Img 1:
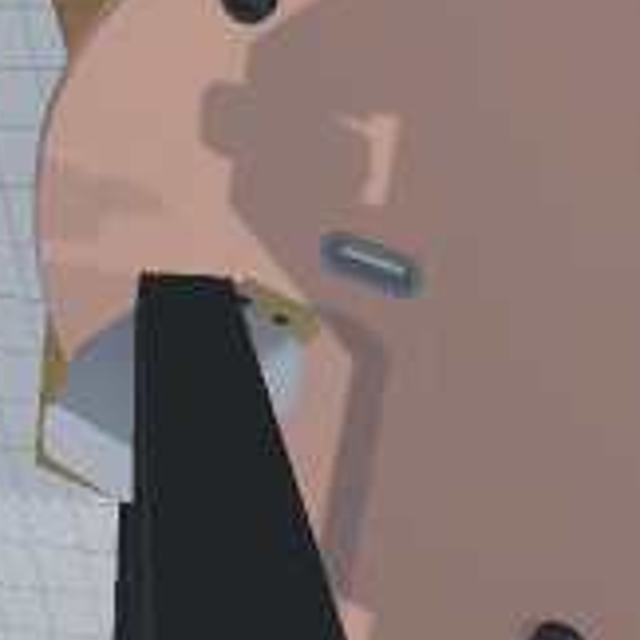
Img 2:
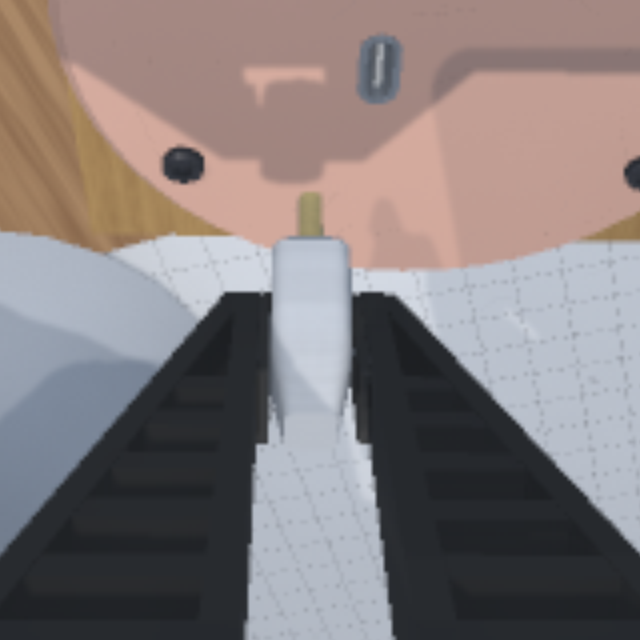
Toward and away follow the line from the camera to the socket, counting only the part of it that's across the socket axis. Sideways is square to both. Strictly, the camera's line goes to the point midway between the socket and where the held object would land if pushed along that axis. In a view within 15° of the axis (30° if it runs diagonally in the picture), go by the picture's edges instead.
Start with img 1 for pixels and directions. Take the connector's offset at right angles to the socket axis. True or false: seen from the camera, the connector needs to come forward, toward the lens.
False

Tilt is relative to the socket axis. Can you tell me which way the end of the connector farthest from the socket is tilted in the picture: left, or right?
Left

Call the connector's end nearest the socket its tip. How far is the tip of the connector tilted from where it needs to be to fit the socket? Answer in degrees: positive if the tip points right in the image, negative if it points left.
+8°
